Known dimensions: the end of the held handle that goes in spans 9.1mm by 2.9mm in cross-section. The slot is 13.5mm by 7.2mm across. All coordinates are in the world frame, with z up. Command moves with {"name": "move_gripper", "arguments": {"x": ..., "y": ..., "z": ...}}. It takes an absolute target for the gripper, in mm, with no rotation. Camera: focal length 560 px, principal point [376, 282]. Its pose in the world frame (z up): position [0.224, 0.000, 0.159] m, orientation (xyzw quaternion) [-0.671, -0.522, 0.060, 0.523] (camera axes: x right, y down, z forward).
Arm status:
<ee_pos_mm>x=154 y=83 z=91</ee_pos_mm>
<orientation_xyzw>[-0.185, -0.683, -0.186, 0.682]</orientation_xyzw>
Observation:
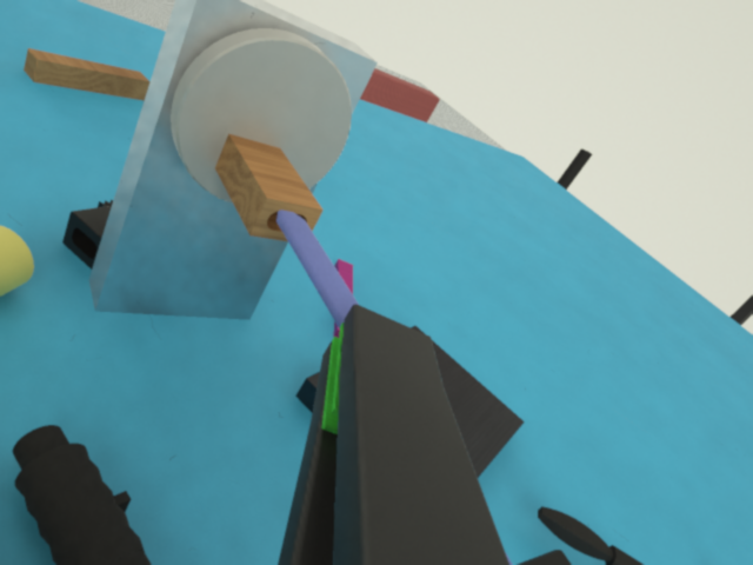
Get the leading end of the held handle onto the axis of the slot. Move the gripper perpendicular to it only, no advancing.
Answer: {"name": "move_gripper", "arguments": {"x": 154, "y": 90, "z": 83}}
